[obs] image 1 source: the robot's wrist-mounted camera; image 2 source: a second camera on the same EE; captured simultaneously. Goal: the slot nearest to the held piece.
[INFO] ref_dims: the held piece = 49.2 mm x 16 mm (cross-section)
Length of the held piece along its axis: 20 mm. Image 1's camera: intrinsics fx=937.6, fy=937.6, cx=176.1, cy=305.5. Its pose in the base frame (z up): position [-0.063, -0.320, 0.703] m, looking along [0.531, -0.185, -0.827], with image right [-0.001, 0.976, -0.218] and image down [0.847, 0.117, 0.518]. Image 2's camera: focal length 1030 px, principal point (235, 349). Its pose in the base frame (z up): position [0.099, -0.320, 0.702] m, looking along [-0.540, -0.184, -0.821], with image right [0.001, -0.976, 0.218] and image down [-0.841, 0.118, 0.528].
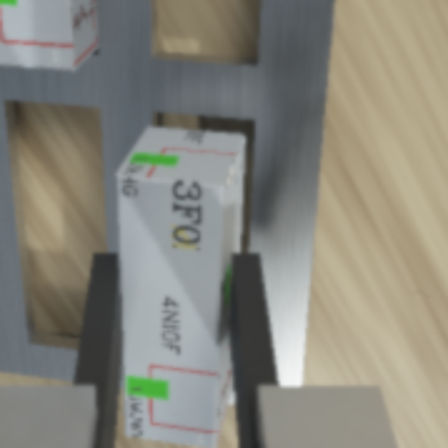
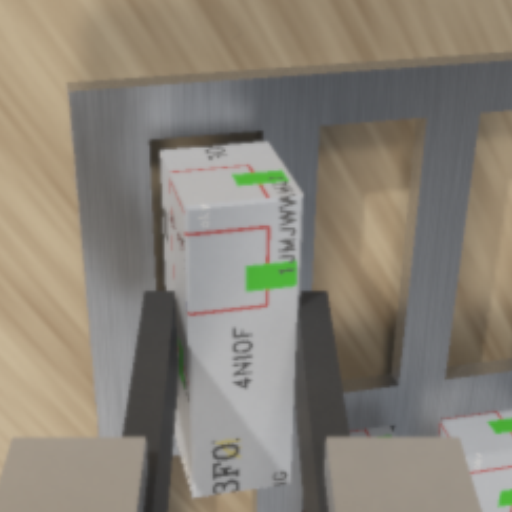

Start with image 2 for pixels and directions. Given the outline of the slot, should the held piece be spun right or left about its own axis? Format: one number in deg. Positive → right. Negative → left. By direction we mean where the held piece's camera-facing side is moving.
0
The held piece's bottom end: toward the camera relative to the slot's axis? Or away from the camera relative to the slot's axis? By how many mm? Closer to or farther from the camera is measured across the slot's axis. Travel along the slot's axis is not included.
toward, 0.3 mm
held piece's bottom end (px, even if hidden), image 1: (194, 262)
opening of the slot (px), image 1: (201, 250)
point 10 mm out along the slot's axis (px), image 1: (189, 278)
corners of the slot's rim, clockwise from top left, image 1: (152, 111), (255, 119), (243, 371), (155, 360)
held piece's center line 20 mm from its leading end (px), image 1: (169, 323)
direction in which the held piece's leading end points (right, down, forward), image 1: [0.22, -0.52, 0.83]
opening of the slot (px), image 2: (208, 284)
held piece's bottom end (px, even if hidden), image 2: (215, 291)
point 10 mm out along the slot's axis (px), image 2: (221, 315)
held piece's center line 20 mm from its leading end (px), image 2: (243, 359)
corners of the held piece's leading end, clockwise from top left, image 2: (163, 152), (264, 143), (259, 409), (173, 420)
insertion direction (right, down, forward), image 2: [-0.22, -0.53, 0.82]
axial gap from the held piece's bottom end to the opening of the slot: 3.6 mm
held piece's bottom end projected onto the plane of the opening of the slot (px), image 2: (211, 281)
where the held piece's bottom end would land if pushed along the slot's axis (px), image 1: (198, 252)
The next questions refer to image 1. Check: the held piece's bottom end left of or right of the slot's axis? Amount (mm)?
left, 0.2 mm
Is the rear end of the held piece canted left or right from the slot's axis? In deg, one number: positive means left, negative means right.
0
